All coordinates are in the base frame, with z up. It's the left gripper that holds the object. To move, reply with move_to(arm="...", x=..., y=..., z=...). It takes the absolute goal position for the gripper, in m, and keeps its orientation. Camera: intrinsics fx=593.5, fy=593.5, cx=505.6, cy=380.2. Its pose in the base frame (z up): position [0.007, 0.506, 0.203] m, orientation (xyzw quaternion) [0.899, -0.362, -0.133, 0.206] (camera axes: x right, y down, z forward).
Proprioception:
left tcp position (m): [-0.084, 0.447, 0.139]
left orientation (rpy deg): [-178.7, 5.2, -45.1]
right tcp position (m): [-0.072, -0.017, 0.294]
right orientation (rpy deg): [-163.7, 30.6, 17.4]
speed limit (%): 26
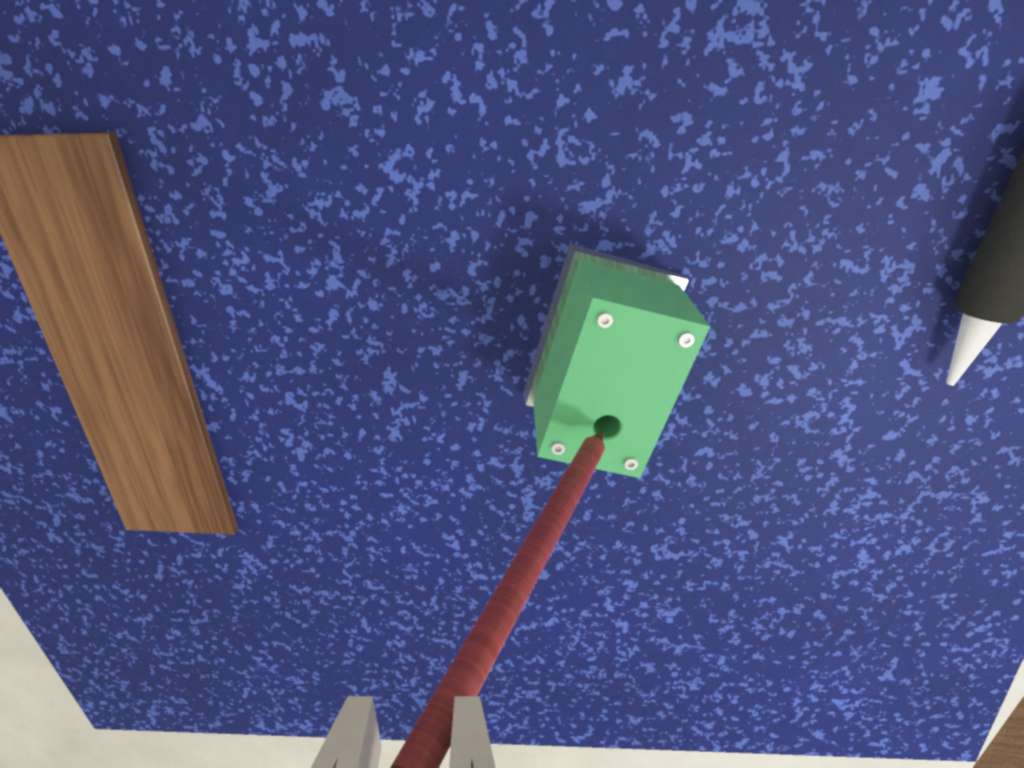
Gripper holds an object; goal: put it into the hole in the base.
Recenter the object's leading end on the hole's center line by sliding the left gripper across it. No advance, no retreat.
move_to(arm="left", x=-0.083, y=0.446, z=0.139)

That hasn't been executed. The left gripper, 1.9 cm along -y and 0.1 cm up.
move_to(arm="left", x=-0.084, y=0.428, z=0.140)
